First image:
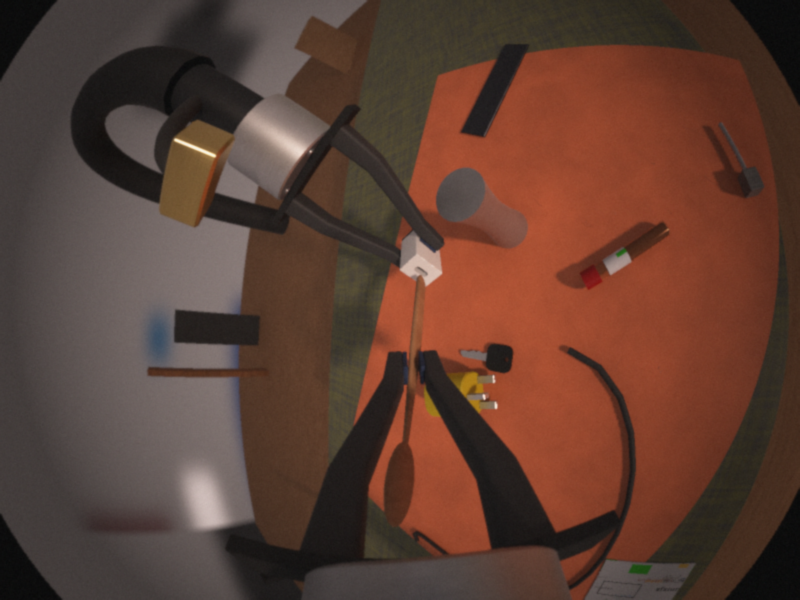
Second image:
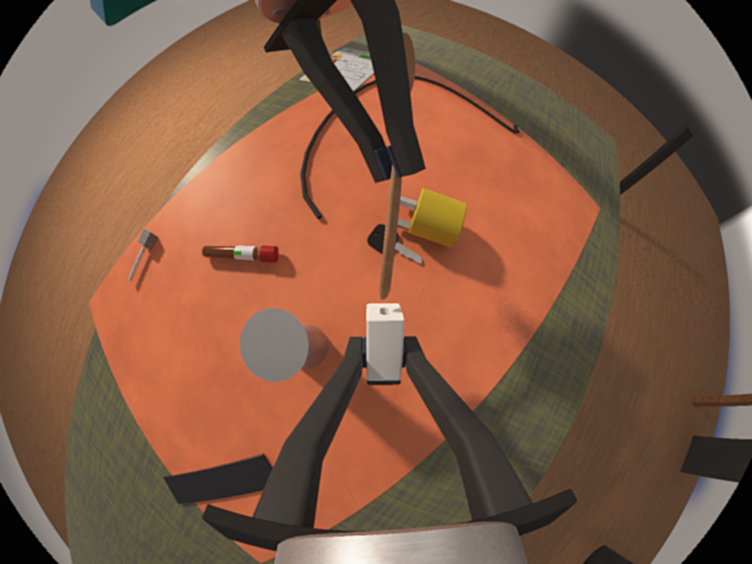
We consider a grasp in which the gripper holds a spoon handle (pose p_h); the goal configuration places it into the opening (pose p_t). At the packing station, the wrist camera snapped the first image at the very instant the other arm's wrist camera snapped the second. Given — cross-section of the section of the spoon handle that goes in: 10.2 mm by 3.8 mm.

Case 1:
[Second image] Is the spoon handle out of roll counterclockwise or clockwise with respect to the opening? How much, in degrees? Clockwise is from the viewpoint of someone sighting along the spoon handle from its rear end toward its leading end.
24° clockwise
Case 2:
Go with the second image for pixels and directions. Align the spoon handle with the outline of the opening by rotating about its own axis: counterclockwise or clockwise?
counterclockwise
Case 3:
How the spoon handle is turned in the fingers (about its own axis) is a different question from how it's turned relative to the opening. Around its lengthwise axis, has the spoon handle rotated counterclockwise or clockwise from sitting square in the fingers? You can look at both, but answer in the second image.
counterclockwise
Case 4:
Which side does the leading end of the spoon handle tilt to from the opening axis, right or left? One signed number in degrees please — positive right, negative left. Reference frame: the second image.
-5
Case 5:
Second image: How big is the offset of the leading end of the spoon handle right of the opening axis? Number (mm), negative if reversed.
-0.4
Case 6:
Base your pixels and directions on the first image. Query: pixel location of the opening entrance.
(421, 271)
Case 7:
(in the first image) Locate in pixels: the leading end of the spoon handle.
(421, 277)
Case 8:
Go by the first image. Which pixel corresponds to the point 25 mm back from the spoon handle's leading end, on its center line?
(419, 305)
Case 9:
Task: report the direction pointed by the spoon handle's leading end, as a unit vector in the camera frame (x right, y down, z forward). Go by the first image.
[0.12, -0.75, 0.66]
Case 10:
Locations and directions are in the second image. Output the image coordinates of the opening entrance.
(384, 311)
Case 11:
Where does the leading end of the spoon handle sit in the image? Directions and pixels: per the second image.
(383, 298)
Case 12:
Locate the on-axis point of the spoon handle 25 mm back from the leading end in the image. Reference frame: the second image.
(389, 251)
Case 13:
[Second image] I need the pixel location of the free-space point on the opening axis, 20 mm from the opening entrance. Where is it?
(384, 274)
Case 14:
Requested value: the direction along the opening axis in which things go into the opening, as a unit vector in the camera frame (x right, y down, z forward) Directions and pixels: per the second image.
[0.00, 0.97, 0.23]
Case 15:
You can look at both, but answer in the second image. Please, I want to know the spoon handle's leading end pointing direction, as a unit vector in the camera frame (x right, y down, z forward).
[-0.10, 0.97, 0.24]
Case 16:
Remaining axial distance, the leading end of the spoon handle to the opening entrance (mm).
7.3 mm
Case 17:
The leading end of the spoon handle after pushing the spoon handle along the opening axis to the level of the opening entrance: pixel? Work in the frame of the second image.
(383, 311)
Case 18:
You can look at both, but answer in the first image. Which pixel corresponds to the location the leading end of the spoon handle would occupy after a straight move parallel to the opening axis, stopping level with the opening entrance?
(421, 271)
